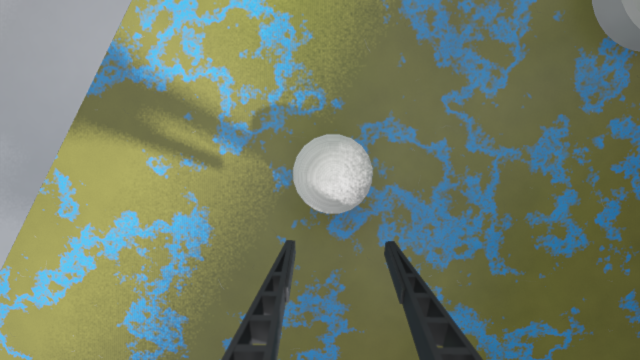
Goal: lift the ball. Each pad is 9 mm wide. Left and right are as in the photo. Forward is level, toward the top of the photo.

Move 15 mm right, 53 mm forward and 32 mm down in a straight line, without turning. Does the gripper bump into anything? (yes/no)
yes
